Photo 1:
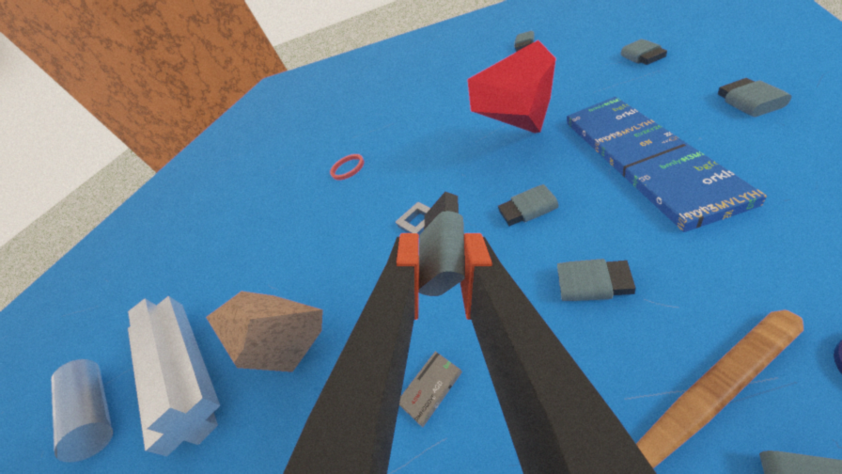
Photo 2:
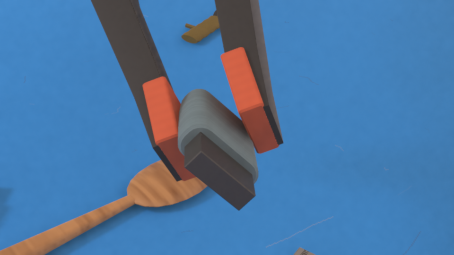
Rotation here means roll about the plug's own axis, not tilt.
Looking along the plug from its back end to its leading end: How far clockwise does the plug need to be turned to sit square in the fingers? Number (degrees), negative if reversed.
-26

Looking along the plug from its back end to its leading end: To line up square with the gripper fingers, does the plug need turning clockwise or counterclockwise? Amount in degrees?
counterclockwise, 26°

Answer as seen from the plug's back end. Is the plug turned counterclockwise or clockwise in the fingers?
clockwise

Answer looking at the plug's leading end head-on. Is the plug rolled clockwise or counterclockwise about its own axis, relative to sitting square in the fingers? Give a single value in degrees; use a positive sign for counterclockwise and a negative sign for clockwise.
+26
